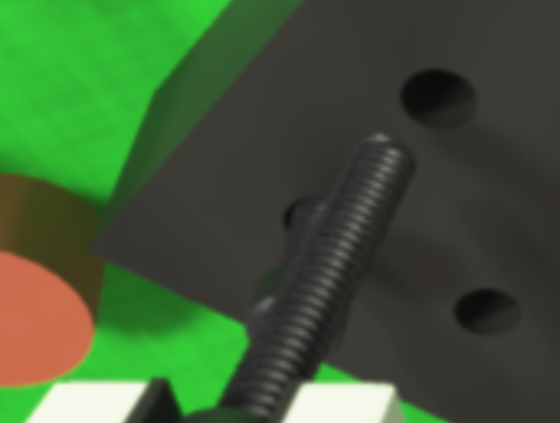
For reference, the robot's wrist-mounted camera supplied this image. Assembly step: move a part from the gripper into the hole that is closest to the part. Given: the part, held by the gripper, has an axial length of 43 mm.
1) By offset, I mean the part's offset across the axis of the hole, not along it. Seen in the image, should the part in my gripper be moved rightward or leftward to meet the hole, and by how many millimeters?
Rightward, 4 mm

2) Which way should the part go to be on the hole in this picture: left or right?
right

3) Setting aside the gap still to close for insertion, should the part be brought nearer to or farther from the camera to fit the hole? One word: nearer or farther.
nearer

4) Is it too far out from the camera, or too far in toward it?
Too far out from the camera, 2 mm.

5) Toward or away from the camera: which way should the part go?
Toward the camera

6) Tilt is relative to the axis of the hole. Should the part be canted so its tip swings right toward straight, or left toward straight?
Left
